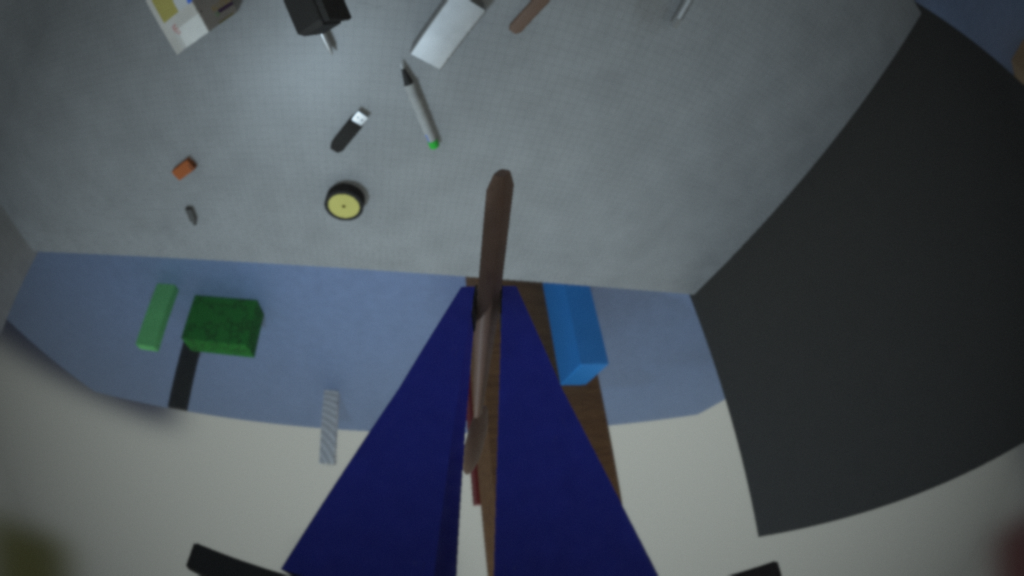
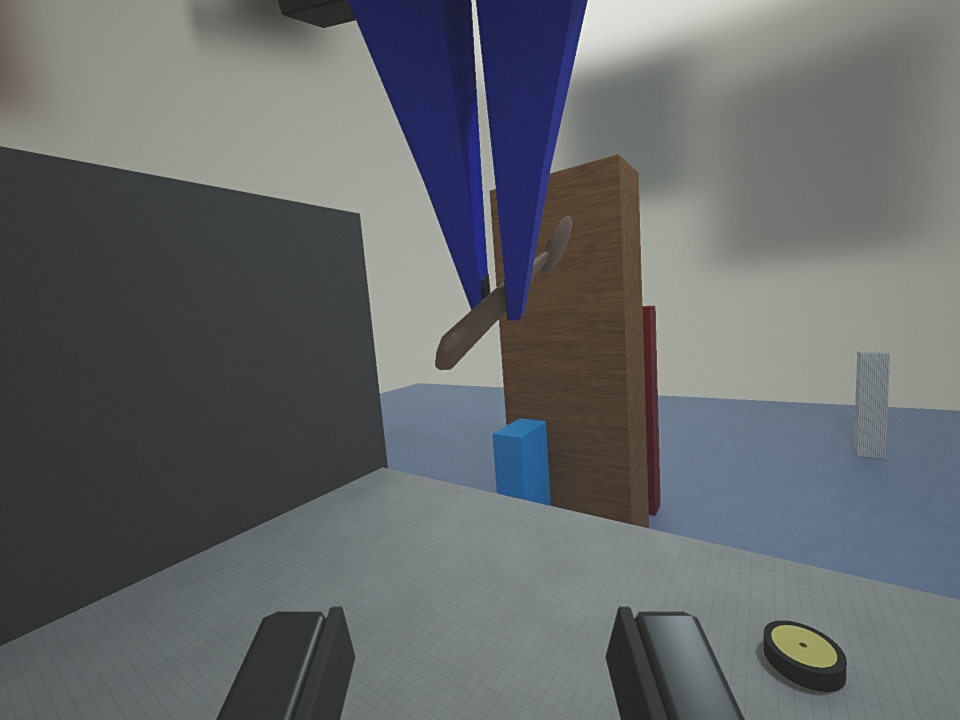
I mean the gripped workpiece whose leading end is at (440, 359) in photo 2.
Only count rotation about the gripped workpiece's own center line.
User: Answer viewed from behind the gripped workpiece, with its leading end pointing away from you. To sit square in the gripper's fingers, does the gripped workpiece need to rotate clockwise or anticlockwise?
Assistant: Clockwise
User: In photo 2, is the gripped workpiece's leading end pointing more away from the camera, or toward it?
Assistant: Toward
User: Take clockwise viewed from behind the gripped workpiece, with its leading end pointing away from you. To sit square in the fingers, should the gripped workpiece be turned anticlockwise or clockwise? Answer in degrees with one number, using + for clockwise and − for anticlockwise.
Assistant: 17
